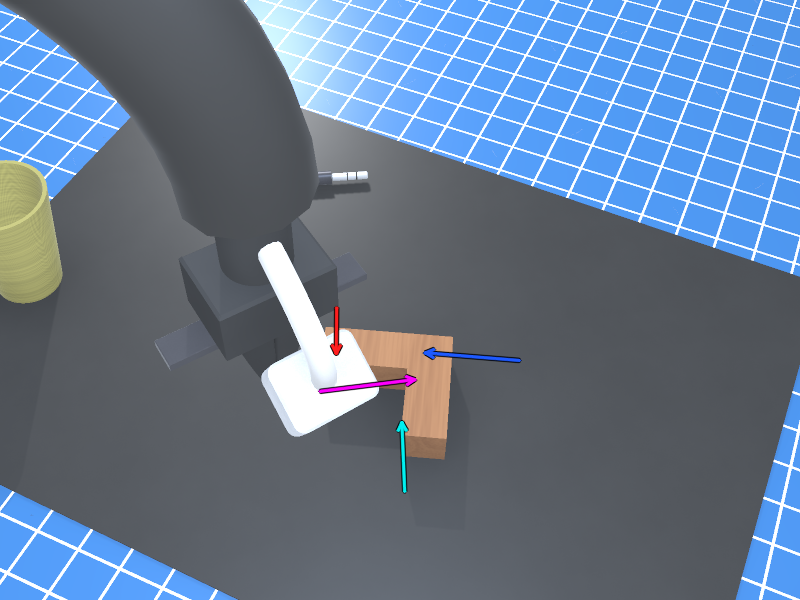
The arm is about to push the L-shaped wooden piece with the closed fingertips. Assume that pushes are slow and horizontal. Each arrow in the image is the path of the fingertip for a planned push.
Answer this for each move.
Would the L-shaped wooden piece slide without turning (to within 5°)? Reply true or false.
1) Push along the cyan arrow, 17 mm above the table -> true
